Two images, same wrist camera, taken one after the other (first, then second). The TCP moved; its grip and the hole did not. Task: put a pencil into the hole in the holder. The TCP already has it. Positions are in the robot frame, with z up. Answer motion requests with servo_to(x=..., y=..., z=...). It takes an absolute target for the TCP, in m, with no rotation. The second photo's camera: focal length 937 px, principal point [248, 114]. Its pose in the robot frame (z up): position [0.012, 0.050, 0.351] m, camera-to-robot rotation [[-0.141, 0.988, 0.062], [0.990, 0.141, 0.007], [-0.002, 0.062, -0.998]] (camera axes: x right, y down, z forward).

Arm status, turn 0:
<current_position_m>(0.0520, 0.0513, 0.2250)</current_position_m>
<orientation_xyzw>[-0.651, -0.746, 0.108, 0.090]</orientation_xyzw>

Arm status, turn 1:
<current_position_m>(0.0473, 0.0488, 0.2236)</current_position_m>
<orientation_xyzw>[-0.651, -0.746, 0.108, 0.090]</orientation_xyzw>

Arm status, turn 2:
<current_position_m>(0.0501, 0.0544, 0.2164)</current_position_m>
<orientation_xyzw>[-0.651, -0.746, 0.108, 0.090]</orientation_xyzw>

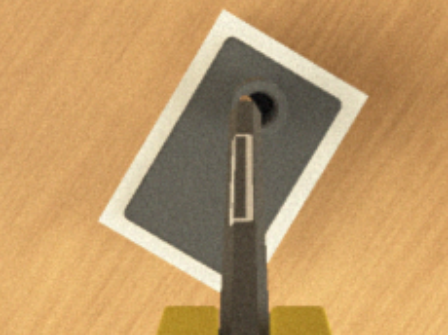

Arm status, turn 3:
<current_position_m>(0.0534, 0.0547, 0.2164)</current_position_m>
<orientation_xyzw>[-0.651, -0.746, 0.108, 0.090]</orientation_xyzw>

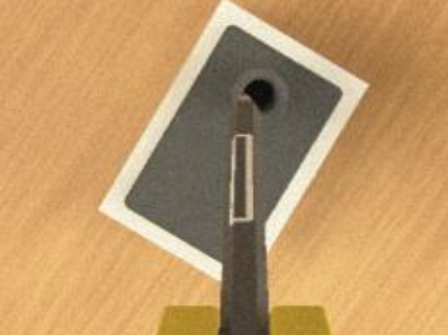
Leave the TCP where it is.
servo_to(x=0.0534, y=0.0547, z=0.2164)
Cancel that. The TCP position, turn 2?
(0.0501, 0.0544, 0.2164)
